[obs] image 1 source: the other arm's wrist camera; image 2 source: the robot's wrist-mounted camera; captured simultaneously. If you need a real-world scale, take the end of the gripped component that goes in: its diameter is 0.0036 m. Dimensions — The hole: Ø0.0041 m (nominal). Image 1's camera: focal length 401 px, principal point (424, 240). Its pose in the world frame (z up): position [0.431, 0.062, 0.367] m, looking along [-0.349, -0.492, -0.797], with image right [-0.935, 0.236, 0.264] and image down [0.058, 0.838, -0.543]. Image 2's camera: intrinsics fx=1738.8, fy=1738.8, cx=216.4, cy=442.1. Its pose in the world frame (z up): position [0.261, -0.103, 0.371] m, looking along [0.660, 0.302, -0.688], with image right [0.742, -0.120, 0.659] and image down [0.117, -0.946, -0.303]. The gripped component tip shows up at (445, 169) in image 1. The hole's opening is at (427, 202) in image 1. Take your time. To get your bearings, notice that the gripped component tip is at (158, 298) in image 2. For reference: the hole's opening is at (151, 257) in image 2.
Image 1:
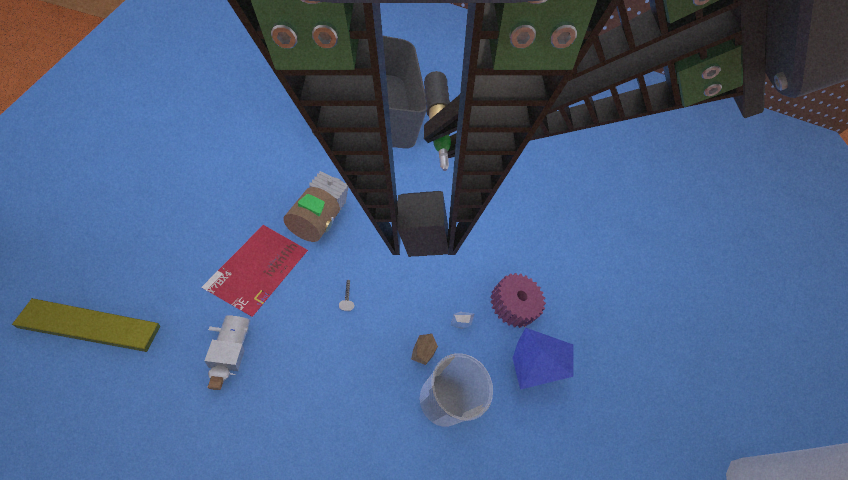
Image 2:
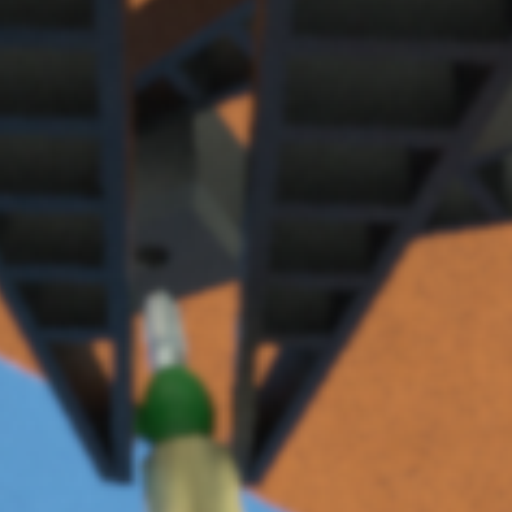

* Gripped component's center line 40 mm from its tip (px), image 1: (436, 91)
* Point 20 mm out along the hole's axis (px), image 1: (426, 161)
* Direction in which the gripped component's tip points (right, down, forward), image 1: [0.07, 0.93, -0.37]
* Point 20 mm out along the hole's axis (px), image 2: (158, 420)
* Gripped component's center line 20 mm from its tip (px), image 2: (188, 477)
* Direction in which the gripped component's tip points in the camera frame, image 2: [-0.15, -0.85, 0.50]
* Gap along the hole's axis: 11.8 mm
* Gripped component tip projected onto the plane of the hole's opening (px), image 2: (153, 202)
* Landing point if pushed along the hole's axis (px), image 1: (446, 194)
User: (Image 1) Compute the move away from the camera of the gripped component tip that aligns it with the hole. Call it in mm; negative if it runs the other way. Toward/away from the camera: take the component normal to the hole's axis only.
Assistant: 5.0
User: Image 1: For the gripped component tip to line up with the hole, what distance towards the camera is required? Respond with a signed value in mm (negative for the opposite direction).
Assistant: -5.0
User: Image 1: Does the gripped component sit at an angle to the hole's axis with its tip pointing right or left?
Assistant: Right
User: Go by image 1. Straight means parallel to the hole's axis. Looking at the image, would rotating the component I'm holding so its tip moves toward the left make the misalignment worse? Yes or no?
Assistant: No
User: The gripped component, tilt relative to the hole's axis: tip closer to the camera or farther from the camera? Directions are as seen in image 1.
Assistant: Farther
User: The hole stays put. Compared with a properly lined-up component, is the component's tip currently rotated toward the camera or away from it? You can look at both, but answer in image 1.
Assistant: The tip is rotated 5° away from the camera.
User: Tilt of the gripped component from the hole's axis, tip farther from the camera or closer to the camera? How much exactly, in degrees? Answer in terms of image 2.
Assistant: 0°
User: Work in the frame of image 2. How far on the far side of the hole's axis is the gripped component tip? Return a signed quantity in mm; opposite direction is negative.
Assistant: -9.0
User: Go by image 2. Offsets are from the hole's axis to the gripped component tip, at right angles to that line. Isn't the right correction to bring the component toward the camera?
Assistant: No
